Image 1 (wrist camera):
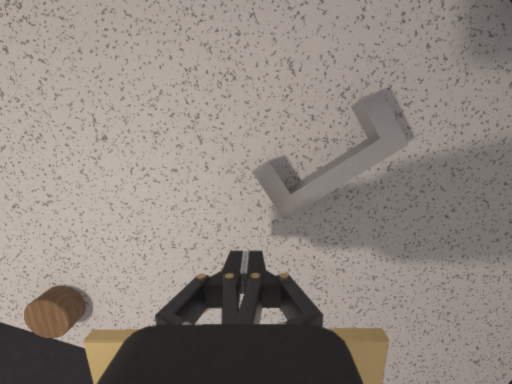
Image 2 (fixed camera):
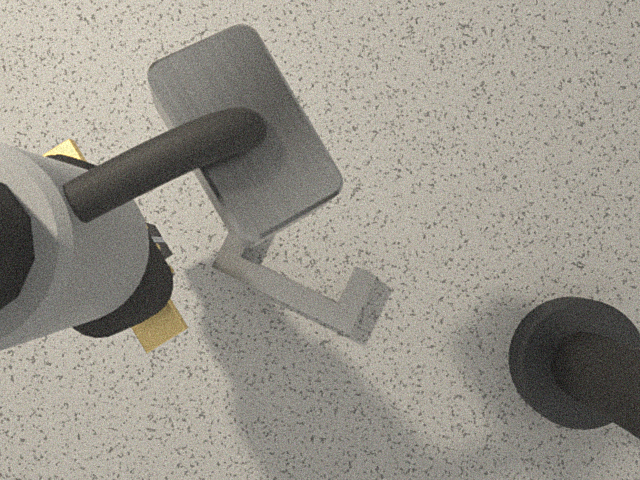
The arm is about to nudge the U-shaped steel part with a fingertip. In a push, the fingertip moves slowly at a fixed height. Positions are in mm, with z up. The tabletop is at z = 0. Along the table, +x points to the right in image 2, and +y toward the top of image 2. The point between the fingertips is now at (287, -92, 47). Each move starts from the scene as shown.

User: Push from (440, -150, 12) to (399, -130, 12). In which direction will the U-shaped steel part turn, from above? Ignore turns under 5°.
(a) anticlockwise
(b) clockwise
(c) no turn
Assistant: c

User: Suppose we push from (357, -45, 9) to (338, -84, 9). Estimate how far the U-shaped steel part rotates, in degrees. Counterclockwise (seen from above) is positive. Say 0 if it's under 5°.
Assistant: 17

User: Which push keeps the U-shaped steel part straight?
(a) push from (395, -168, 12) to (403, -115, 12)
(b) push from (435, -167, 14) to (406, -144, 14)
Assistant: (b)

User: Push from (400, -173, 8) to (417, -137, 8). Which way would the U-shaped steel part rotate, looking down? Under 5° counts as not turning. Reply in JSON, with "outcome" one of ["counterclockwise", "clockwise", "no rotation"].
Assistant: {"outcome": "counterclockwise"}

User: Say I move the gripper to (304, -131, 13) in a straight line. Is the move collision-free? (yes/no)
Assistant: yes

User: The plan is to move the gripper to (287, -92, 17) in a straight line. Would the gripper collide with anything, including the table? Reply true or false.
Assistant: false

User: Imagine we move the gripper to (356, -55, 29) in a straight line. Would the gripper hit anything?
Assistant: No.

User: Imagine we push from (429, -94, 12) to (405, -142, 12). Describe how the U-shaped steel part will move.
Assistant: It slides, and turns clockwise by about 30° (seen from above).

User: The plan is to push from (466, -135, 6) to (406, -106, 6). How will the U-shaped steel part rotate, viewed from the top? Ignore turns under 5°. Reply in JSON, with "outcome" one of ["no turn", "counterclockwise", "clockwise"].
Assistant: {"outcome": "counterclockwise"}
